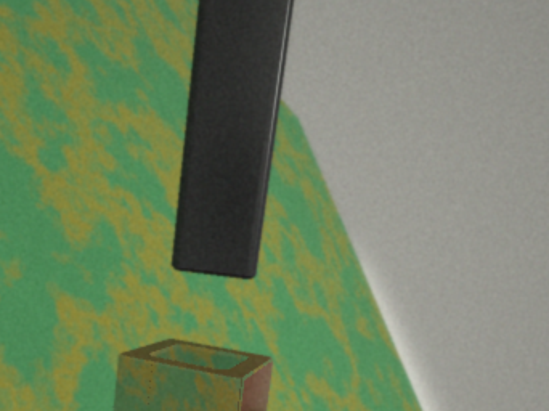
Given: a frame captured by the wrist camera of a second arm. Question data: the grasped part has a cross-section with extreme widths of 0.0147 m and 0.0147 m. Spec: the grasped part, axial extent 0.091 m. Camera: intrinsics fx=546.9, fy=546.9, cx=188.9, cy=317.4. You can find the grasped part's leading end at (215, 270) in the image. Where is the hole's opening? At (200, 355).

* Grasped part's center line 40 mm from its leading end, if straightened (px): (242, 37)
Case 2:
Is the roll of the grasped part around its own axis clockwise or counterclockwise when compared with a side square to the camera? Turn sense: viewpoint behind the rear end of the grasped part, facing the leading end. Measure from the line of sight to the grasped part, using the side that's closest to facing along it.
Clockwise
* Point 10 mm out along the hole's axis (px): (205, 305)
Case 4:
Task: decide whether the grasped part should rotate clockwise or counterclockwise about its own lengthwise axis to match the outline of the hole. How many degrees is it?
Clockwise, 16°
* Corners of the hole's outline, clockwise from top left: (149, 354), (180, 344), (247, 356), (223, 369)
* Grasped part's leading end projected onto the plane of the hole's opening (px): (204, 363)
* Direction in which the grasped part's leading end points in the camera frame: [-0.11, 0.97, 0.22]
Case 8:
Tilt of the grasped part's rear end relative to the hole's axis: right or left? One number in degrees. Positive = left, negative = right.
0
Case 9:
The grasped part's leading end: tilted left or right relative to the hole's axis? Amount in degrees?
0°
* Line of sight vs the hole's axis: 78°
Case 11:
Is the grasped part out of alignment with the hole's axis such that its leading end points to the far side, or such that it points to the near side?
Far side
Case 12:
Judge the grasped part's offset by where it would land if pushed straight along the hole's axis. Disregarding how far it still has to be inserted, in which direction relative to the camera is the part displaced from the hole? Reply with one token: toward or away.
toward
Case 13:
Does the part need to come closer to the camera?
No.
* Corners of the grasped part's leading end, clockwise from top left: (173, 270), (184, 262), (252, 270), (251, 280)
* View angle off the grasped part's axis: 83°
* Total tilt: 5°
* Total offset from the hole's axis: 6.7 mm
